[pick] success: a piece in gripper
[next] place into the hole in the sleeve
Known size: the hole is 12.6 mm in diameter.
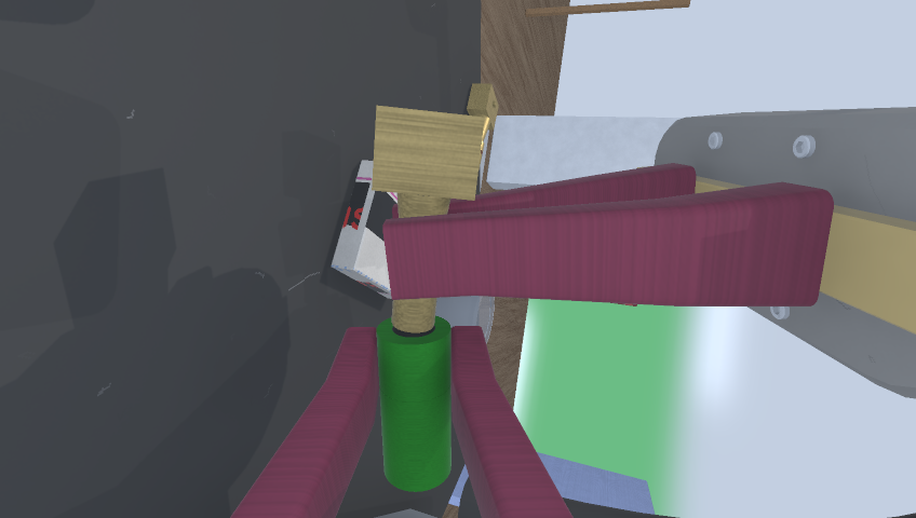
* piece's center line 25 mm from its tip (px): (420, 239)
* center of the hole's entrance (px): (413, 327)
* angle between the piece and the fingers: 79.4°
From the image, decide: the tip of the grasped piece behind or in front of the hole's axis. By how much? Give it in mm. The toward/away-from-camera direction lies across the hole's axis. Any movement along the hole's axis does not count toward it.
2 mm in front
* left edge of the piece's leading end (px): (392, 322)
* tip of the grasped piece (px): (412, 324)
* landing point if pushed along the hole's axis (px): (413, 331)
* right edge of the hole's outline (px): (435, 327)
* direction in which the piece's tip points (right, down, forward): [-0.10, 0.96, 0.27]
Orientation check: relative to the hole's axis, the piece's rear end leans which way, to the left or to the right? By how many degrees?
6.1° right
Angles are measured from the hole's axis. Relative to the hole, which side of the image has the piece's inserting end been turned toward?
Left
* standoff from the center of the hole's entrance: 2 mm
